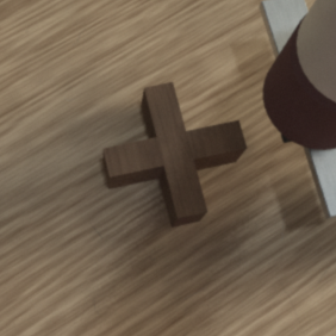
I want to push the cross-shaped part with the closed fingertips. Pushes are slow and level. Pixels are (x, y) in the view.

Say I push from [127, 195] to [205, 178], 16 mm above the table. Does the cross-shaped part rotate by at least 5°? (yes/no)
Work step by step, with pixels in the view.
In the view, it goes mostly right.
The center of mass is at [172, 155].
The push's line passes below the center of mass.
Pushing right, below the center of mass, turns it counterclockwise.
Answer: yes
